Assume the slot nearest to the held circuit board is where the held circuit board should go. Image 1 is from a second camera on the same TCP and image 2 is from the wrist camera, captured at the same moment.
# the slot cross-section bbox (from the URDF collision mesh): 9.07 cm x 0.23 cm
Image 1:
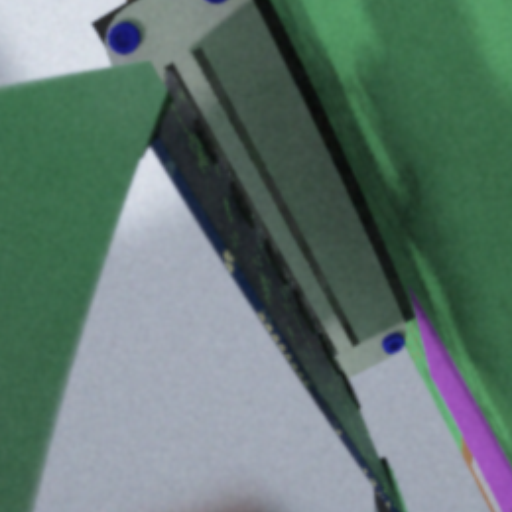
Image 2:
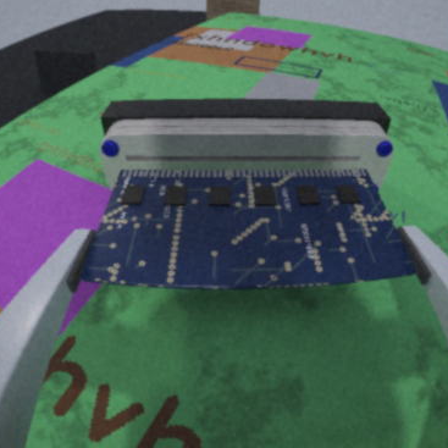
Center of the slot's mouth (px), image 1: (264, 233)
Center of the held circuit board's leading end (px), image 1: (269, 249)
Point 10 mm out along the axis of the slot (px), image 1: (271, 253)
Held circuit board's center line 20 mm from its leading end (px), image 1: (285, 299)
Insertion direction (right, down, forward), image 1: [-0.13, -0.38, 0.91]
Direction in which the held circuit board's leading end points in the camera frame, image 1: [-0.13, -0.39, 0.91]
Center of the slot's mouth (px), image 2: (245, 158)
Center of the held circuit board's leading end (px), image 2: (246, 171)
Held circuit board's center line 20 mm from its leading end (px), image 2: (249, 212)
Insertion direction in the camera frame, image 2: [0.00, -0.57, 0.82]
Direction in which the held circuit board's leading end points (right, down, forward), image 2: [0.00, -0.57, 0.82]
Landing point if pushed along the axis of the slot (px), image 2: (245, 158)
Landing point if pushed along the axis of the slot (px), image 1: (264, 233)
